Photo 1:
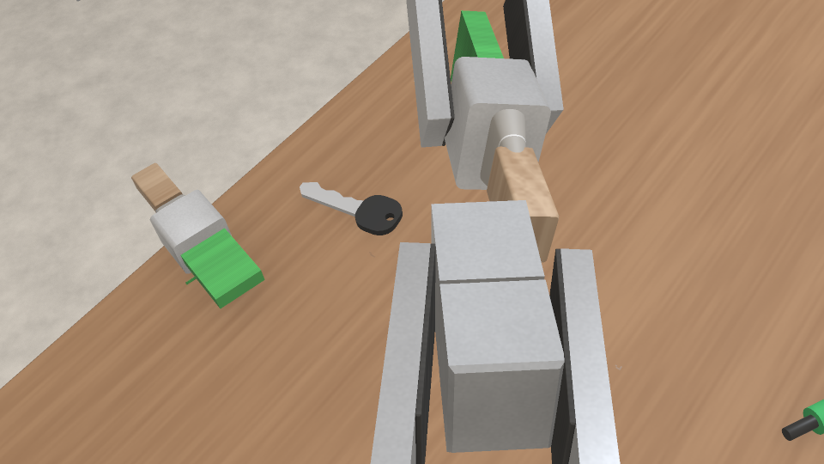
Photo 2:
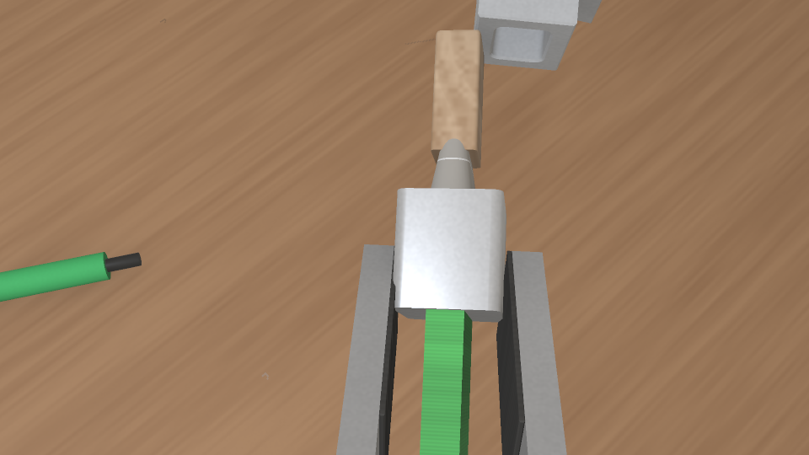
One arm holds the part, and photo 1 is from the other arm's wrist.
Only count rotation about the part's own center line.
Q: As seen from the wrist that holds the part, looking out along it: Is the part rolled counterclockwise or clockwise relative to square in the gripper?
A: counterclockwise
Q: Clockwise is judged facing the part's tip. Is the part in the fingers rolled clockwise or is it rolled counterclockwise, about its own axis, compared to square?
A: clockwise
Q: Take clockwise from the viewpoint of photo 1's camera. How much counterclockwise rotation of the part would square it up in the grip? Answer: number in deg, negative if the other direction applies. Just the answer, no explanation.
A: +7
